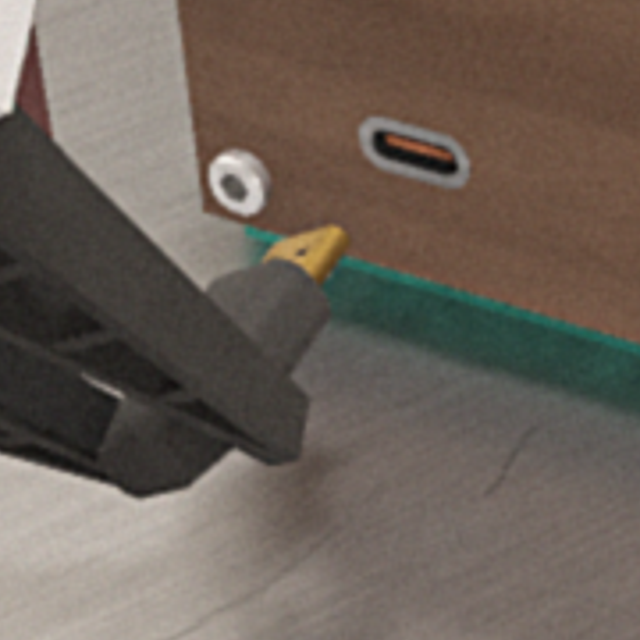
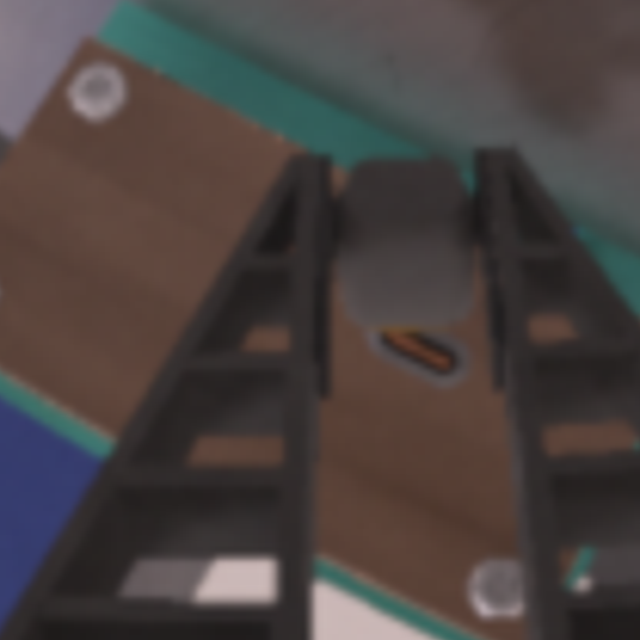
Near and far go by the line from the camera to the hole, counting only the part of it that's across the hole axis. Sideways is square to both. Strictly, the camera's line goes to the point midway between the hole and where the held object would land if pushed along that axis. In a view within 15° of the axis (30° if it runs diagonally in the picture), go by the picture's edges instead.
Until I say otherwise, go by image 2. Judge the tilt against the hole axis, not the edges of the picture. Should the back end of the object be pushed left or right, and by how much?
Right, 1.5°
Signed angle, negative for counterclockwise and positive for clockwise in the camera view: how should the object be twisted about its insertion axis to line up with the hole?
29.9°
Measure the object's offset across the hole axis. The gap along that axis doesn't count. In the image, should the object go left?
No
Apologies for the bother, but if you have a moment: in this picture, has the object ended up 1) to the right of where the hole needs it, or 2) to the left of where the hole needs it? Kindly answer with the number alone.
2
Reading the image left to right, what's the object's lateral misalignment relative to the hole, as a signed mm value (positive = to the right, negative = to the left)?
-1.3 mm
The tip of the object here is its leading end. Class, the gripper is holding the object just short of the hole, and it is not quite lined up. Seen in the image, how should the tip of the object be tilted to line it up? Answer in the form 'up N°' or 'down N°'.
up 8.3°
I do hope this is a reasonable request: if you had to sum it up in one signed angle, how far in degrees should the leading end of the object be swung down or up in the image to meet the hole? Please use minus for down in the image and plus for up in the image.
+8.3°
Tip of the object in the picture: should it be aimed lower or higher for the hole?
higher
